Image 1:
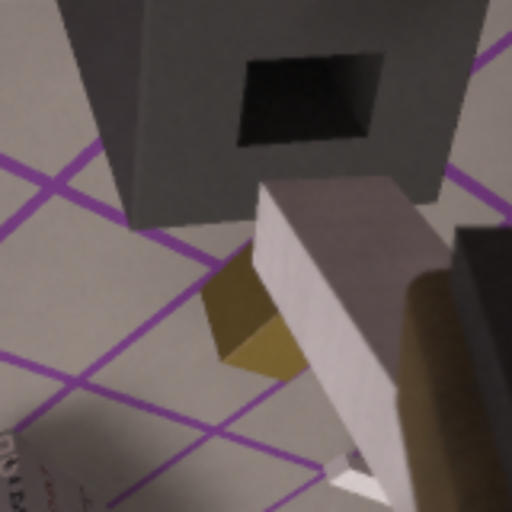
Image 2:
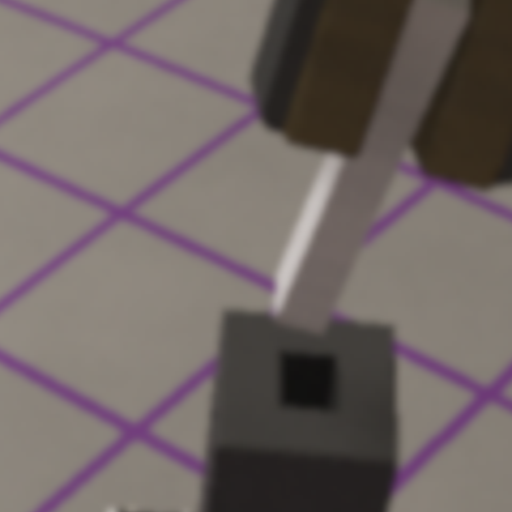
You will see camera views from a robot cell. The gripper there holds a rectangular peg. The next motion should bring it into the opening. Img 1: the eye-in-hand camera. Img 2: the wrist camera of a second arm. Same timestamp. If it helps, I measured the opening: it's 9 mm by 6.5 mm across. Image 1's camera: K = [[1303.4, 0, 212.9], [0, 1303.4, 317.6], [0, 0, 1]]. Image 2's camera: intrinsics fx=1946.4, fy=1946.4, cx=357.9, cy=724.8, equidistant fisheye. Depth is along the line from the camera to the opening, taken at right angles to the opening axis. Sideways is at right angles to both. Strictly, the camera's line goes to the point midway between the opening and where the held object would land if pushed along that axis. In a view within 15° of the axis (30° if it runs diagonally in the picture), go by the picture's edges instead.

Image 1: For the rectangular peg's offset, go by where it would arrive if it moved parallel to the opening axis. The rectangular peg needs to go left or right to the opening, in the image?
Right
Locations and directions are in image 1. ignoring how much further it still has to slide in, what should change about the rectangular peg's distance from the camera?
make it closer
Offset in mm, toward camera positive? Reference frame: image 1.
-0.8 mm
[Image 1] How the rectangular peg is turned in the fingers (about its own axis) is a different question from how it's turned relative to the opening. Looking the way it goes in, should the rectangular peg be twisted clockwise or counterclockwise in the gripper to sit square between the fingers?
It should be twisted counterclockwise in the gripper.
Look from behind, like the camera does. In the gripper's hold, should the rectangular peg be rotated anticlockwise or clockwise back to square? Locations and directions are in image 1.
It should be rotated anticlockwise by 5 degrees.
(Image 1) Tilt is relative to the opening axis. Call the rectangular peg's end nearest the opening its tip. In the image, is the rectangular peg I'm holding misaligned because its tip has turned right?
No
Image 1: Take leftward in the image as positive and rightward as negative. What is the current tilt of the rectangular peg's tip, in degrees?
5°
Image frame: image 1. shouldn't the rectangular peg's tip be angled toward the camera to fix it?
yes
